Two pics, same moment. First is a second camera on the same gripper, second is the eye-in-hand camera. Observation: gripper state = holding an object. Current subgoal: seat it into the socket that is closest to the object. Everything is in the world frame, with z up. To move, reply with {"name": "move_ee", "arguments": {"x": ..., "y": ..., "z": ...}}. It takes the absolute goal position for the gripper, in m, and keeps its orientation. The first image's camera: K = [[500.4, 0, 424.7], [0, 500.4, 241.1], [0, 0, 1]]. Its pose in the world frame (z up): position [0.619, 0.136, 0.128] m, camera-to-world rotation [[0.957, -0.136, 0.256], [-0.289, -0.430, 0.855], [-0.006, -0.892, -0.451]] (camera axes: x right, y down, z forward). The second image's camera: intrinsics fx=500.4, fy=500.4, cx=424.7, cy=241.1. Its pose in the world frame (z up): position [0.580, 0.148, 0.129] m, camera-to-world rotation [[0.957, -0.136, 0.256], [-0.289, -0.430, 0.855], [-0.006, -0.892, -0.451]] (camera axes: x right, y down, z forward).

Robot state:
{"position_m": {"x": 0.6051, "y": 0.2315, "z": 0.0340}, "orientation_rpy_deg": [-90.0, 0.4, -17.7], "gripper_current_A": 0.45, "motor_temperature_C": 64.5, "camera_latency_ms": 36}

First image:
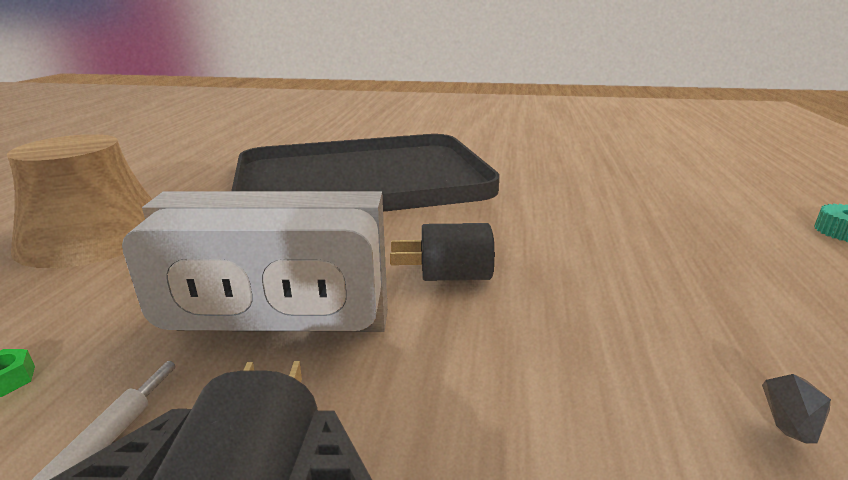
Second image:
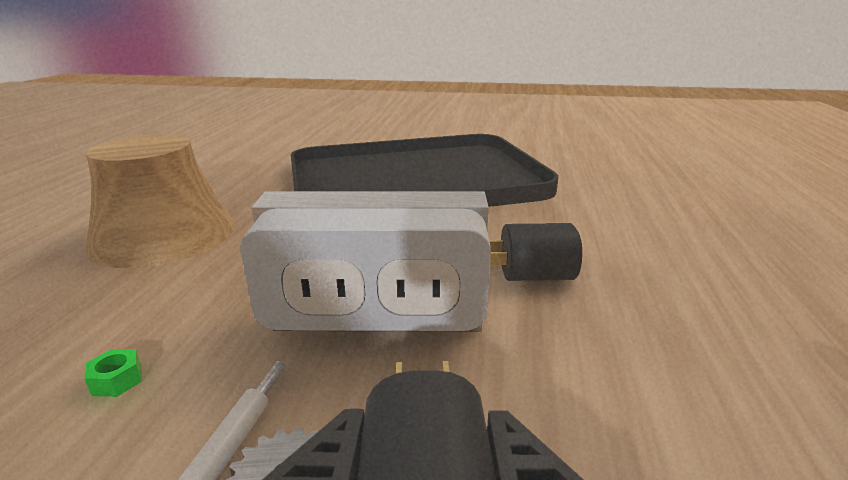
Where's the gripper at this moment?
{"x": 0.6051, "y": 0.2315, "z": 0.0340}

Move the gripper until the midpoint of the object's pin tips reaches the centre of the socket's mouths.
{"name": "move_ee", "arguments": {"x": 0.6164, "y": 0.2745, "z": 0.0326}}
